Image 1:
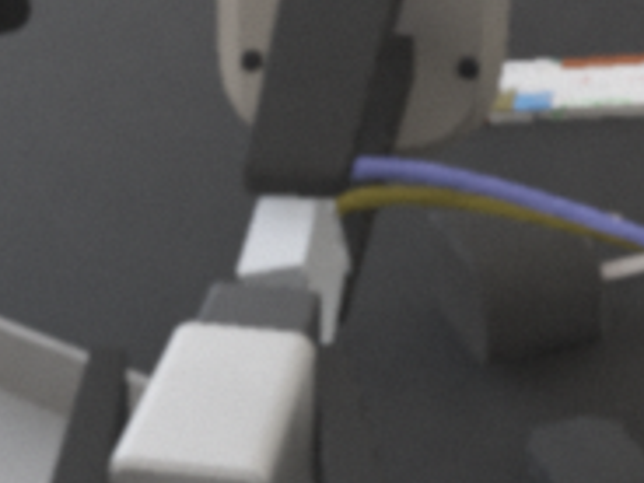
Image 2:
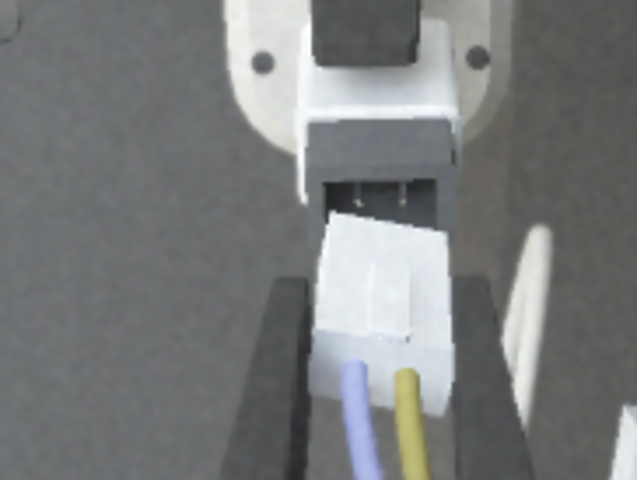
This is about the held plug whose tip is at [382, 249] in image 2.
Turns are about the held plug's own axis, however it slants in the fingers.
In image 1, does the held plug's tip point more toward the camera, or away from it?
Toward
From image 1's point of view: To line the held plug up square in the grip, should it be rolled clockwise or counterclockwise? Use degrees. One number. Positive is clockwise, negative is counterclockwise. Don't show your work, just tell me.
+13
